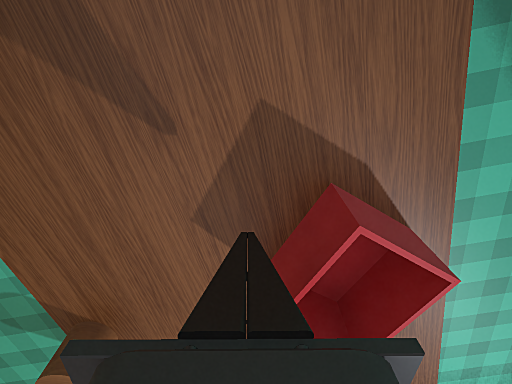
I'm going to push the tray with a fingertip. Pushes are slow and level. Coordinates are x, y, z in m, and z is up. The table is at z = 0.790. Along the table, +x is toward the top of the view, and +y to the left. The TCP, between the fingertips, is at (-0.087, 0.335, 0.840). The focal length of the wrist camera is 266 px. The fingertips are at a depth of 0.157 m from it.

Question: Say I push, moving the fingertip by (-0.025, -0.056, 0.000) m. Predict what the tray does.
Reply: It slides, and turns clockwise by about 10° (seen from above).

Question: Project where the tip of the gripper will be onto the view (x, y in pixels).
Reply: (336, 267)

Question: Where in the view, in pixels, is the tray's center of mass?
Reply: (342, 269)

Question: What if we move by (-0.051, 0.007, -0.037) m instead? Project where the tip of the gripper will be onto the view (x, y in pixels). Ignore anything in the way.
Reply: (240, 261)

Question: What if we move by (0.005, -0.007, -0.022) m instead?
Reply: (258, 209)
